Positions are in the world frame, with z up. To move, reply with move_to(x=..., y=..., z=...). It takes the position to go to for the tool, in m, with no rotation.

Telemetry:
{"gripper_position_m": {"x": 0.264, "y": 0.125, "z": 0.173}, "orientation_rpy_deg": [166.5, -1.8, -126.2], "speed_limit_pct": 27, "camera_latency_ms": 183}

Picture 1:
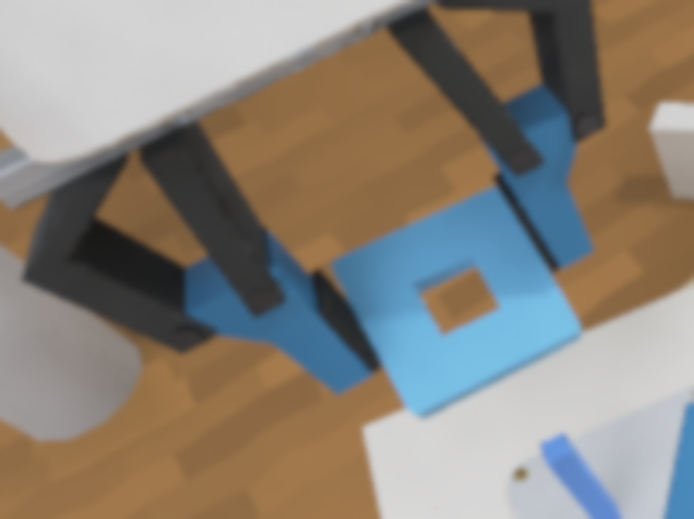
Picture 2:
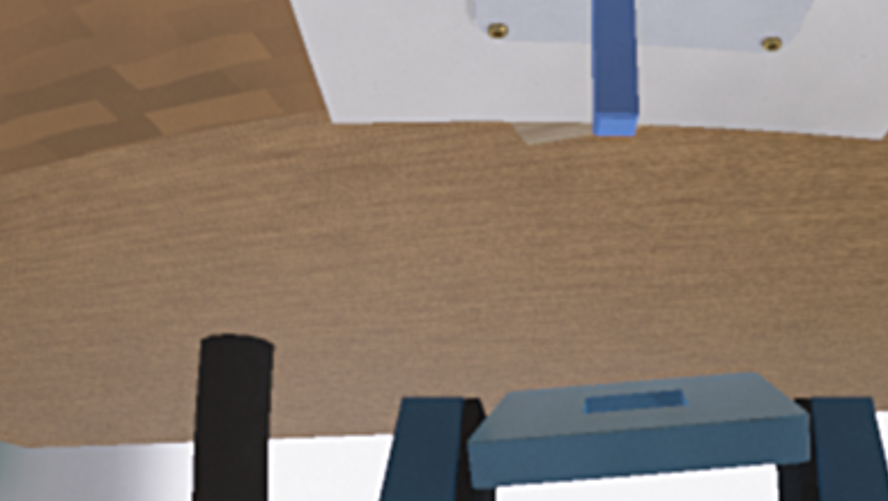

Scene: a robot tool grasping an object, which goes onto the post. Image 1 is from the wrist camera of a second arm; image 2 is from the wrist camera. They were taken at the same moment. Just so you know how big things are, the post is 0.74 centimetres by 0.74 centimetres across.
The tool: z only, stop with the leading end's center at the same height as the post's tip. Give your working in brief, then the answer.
Now at {"x": 0.264, "y": 0.125, "z": 0.173}
Move by {"x": 0.000, "y": 0.000, "z": -0.051}
x: 0.264 + 0.000 = 0.264
y: 0.125 + 0.000 = 0.125
z: 0.173 - 0.051 = 0.122
=> move_to(x=0.264, y=0.125, z=0.122)
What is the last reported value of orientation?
[166.5, -1.8, -126.2]
